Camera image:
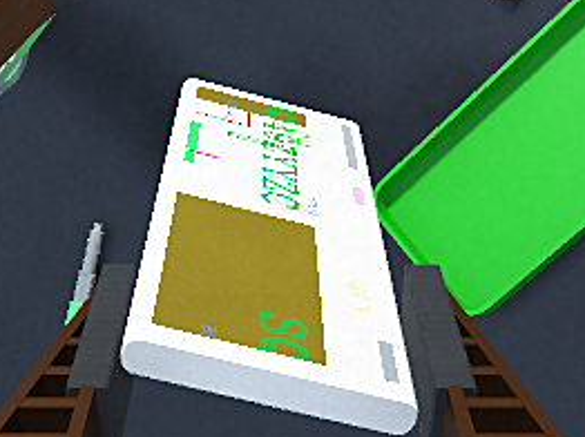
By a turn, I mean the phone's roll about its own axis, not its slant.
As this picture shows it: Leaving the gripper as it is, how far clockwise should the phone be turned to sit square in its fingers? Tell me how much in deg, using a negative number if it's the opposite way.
-16

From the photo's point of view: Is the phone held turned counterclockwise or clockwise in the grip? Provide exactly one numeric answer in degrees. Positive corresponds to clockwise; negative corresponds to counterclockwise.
16

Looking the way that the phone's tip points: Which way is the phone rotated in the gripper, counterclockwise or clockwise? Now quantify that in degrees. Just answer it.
16° clockwise

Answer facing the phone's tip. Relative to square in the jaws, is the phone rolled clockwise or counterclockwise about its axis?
Counterclockwise
